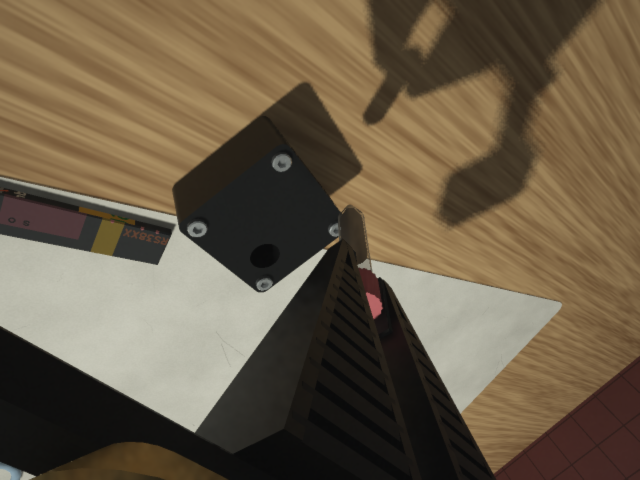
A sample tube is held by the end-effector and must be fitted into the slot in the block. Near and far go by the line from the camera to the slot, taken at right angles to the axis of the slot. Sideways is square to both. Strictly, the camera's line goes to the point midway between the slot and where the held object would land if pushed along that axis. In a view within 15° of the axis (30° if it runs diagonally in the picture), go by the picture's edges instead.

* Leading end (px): (349,207)
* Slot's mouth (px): (265,256)
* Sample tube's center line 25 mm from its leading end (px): (353,246)
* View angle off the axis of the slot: 41.3 deg
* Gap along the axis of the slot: 0.0107 m
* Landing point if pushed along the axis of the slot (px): (338,192)

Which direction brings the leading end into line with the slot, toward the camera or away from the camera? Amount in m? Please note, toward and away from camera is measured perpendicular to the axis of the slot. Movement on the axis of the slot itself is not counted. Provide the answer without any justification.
Away, 0.0095 m

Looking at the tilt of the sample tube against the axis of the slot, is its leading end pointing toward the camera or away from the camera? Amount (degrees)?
Away, 11.5 deg

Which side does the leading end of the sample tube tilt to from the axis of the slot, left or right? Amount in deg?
Right, 17.9 deg

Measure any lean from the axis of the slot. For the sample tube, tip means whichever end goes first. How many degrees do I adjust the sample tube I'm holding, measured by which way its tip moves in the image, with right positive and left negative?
-17.9°

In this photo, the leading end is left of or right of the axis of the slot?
Right
